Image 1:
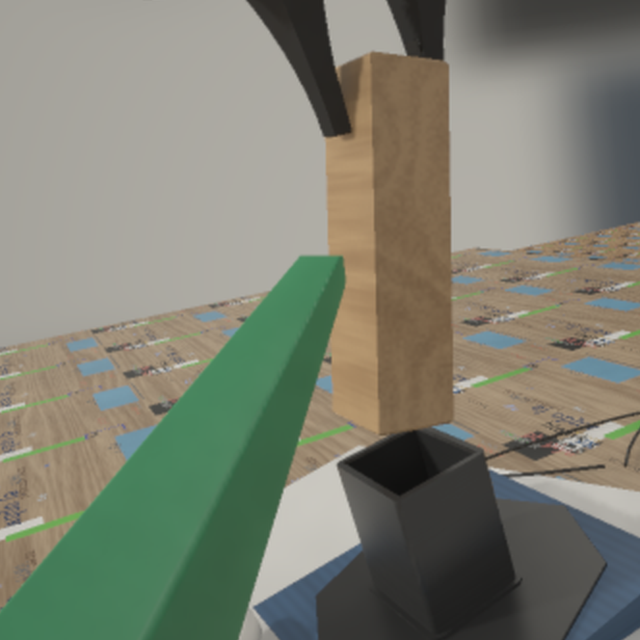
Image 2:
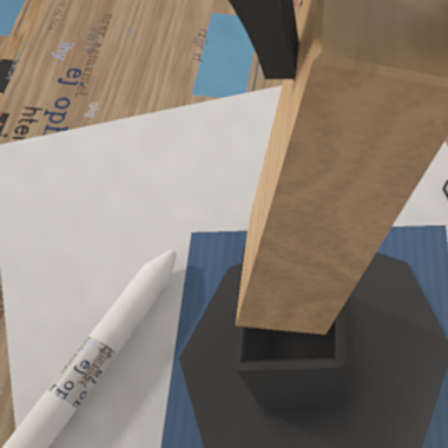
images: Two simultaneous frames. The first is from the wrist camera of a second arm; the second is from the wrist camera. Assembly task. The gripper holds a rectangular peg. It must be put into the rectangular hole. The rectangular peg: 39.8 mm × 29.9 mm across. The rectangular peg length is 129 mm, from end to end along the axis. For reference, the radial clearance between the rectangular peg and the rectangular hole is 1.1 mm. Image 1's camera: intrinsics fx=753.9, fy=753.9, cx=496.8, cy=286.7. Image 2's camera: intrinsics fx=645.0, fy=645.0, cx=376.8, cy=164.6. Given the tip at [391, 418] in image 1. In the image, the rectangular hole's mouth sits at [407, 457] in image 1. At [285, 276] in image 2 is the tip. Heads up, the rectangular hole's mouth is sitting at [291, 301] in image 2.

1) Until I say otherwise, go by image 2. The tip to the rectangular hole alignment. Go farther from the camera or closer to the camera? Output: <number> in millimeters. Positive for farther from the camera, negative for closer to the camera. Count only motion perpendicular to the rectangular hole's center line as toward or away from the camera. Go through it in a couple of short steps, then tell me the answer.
Image 2: tip at [285, 276], rectangular hole at [291, 301]
Image 1: tip at [391, 418], rectangular hole at [407, 457]
Let g be the gap along the axis, d the offset away from image 2's camera, and s the offset to the right in image 2
s ≈ 0.4 mm
In image 2 it looks 9.0 mm out along the axis: 0.38 g + 0.92 d = 9.0
In image 1 it looks 15.3 mm out along the axis: 0.9 g + 0.32 d + 0.29 s = 15.3
Solving: g = 15.7 mm, d = 3.3 mm
Answer: -3.3
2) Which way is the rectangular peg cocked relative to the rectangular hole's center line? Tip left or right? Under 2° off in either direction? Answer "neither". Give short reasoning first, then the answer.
Tip at [285, 276]
50 mm back along its center line: [313, 204]
If it were straight, that would be at [264, 204]
The difference has a component of 47.4 px right
At about 3.52 px/mm, that's 47.4 / 3.52 = 13.5 mm
Its tail end leans asin(13.5 / 50) = 16° that way, so its tip points left
Answer: Left
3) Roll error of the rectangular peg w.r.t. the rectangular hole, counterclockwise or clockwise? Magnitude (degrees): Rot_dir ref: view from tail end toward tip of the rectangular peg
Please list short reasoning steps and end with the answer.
Across its tip, its midline runs from [245, 271] to [323, 280]
Matched to the rectangular hole, that would run from [245, 272] to [323, 279]
So it's rolled about 2° clockwise
Answer: Clockwise, 2°
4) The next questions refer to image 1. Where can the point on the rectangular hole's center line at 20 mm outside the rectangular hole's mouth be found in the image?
[394, 409]
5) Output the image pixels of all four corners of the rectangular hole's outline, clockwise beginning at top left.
[345, 462], [414, 426], [473, 452], [400, 494]
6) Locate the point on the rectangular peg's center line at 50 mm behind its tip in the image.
[388, 285]
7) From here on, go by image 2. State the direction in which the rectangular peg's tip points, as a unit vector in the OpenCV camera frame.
[-0.28, 0.55, 0.79]
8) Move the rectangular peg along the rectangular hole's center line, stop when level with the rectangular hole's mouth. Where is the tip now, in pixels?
[290, 293]
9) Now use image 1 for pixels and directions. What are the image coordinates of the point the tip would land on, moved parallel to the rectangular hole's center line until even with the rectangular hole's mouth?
[402, 455]
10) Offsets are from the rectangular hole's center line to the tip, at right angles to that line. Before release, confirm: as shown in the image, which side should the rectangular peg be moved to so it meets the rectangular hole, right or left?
Right
